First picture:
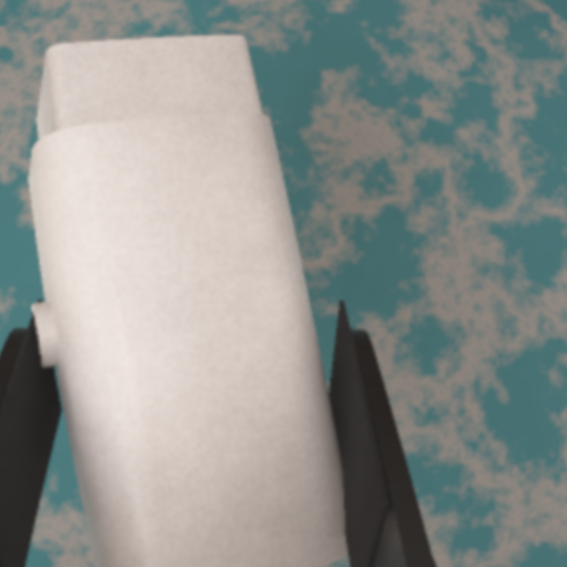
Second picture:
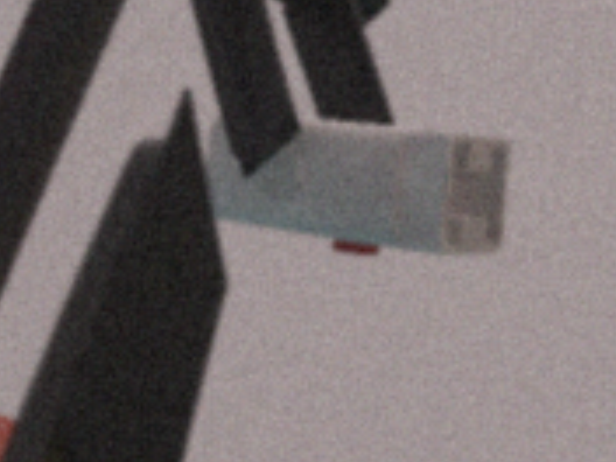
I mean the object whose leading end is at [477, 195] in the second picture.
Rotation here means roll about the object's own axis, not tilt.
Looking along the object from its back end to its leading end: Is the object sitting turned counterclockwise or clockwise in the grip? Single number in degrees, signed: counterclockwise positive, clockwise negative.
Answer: -17

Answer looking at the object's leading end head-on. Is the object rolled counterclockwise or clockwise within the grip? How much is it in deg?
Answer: counterclockwise, 17 degrees

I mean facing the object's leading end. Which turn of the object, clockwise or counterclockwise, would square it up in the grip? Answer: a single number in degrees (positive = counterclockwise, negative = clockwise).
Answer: -17

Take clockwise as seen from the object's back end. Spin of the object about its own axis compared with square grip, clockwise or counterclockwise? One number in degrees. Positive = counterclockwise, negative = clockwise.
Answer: -17
